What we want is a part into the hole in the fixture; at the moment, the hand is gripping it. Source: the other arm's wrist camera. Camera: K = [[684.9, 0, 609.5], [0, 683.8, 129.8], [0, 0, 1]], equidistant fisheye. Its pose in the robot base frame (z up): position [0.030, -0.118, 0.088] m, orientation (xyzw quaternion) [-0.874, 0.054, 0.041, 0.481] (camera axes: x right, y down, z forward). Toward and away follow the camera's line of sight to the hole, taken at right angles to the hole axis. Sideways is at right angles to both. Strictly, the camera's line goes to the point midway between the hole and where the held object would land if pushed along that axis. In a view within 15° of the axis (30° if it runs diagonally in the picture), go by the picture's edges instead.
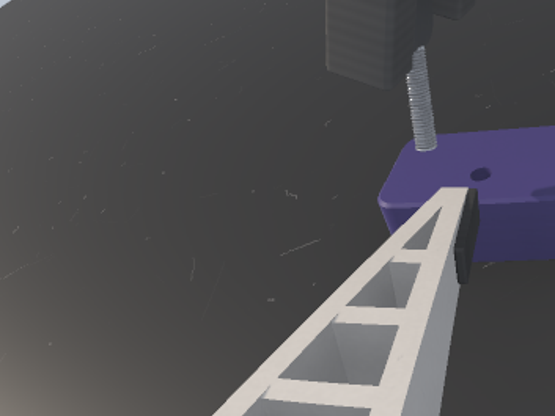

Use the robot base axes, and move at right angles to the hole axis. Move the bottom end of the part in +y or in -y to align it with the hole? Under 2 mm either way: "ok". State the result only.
+y

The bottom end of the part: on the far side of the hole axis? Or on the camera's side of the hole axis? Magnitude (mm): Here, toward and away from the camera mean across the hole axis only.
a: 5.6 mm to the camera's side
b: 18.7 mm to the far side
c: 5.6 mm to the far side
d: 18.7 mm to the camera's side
a

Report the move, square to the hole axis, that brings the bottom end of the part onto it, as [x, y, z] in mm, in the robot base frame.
[6.3, 7.7, 0.0]

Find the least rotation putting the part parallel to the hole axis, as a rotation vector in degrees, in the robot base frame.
[15, -4, 0]

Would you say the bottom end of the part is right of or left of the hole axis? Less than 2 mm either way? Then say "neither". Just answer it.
left

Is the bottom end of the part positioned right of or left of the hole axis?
left

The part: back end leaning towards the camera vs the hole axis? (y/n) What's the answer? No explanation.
no

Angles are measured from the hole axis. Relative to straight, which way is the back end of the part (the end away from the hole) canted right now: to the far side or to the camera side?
Far side

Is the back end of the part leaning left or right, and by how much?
Right, 8.5°
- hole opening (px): (481, 174)
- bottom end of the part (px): (426, 147)
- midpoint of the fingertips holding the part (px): (406, 34)
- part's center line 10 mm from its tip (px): (419, 92)
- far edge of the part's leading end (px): (425, 144)
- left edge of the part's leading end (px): (415, 149)
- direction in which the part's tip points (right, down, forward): [0.06, 0.95, 0.30]
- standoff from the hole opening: 12.3 mm
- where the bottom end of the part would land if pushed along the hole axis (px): (444, 202)
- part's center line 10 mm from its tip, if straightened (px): (411, 98)
